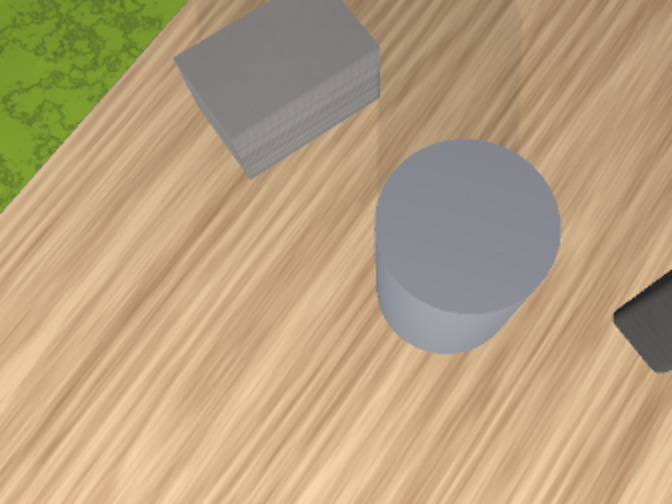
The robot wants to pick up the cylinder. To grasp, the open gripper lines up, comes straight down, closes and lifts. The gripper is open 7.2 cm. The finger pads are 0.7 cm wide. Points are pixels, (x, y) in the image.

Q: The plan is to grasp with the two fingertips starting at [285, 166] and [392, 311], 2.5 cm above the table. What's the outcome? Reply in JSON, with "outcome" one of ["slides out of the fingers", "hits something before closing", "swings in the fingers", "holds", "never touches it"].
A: {"outcome": "hits something before closing"}
